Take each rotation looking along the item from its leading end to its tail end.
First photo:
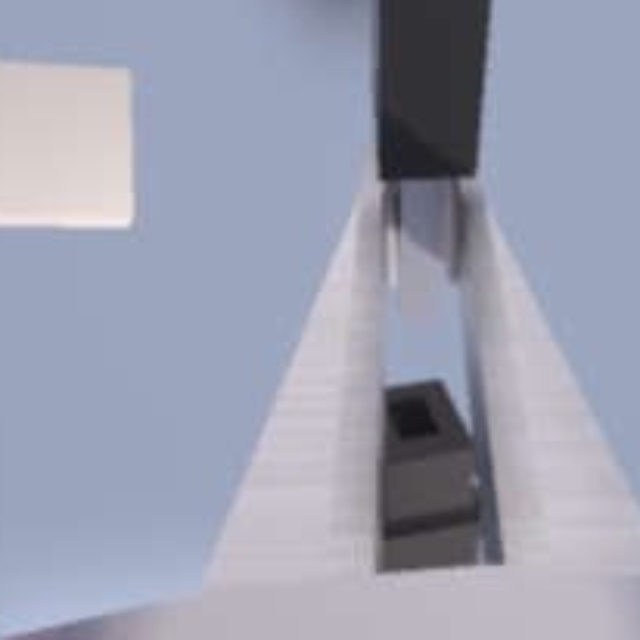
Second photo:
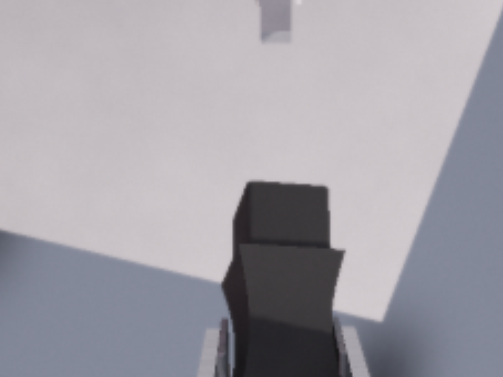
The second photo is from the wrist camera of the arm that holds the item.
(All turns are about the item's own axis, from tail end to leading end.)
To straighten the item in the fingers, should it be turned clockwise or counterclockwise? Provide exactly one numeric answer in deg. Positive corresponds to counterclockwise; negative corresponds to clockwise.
-11

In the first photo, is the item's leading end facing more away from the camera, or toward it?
Toward
